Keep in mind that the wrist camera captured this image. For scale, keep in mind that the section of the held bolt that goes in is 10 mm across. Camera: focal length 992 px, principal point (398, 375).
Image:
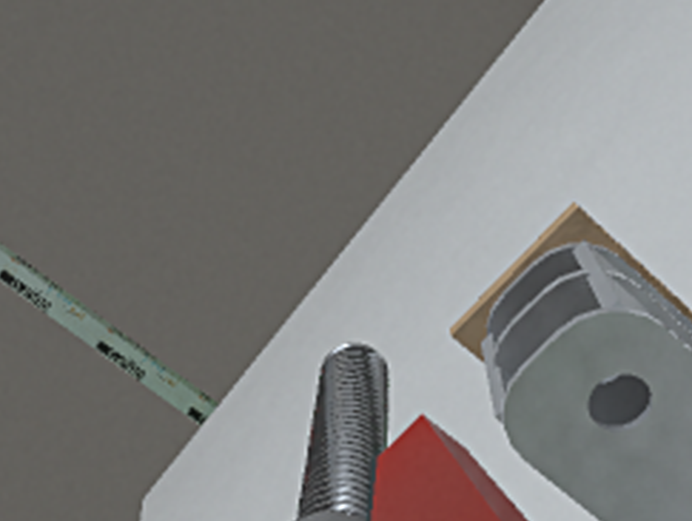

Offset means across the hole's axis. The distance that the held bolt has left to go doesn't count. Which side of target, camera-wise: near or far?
Near.

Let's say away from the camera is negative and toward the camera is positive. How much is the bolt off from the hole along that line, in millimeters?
+22.6 mm

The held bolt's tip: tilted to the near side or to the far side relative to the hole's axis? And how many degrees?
0°
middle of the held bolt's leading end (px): (355, 373)
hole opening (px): (620, 403)
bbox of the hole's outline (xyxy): [588, 374, 652, 431]
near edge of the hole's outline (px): (616, 374)
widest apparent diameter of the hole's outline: 65 px
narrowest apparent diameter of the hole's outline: 56 px
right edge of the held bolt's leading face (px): (387, 366)
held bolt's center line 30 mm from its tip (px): (344, 482)
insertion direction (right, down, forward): [0.00, -0.43, 0.90]
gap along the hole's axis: 17.2 mm
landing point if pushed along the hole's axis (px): (359, 327)
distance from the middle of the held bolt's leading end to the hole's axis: 44.9 mm
